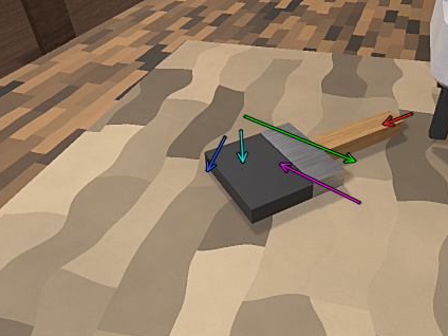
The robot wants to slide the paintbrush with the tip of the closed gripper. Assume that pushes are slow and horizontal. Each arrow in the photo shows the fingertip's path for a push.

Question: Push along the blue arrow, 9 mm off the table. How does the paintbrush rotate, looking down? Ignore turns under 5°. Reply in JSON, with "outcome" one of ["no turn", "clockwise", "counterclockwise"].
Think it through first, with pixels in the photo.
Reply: The push goes from [224, 137] to [207, 170].
In the photo, it goes mostly down.
The center of mass is at [300, 157].
The push's line passes left of the center of mass.
Pushing down, left of the center of mass, turns it counterclockwise.
Answer: {"outcome": "counterclockwise"}
